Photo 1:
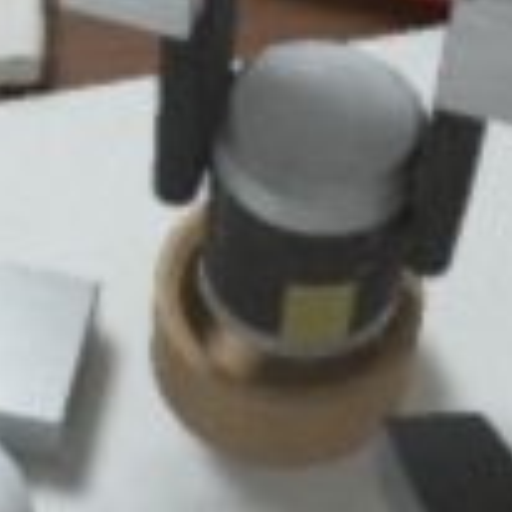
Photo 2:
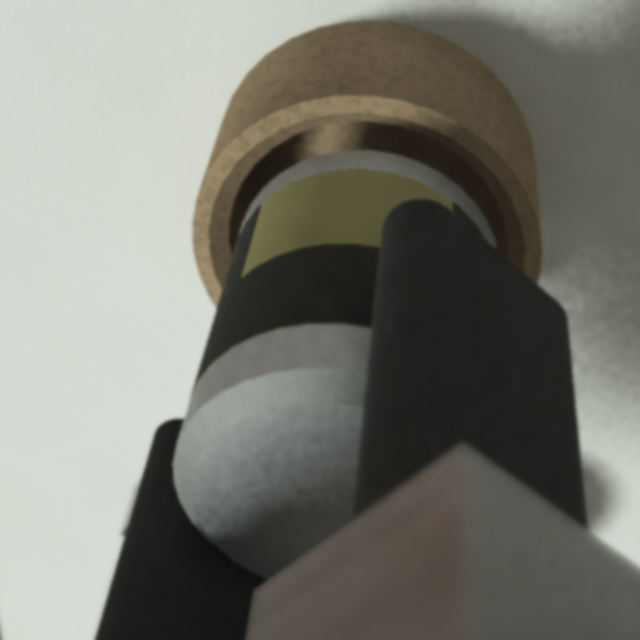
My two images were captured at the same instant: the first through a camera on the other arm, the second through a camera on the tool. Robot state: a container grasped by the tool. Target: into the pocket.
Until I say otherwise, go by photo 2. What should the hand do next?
Shift the container 1.2 mm away from the camera. Then push it straight in.
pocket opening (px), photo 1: [288, 287]
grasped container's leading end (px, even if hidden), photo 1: [297, 282]
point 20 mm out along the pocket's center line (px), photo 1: [300, 206]
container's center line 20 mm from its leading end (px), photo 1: [310, 198]
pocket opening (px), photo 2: [367, 260]
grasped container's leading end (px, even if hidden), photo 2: [370, 259]
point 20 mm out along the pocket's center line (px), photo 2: [354, 374]
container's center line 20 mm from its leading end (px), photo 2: [354, 372]
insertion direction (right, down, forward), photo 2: [0.02, -0.74, 0.67]
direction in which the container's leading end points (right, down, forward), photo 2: [0.03, -0.73, 0.68]
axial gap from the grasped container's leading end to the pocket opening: 1.3 mm
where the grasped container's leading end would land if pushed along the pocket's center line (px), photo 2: [371, 253]
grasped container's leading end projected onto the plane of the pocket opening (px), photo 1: [296, 287]
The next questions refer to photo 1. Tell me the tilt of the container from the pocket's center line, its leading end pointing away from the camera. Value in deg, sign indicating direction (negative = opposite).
-1.0
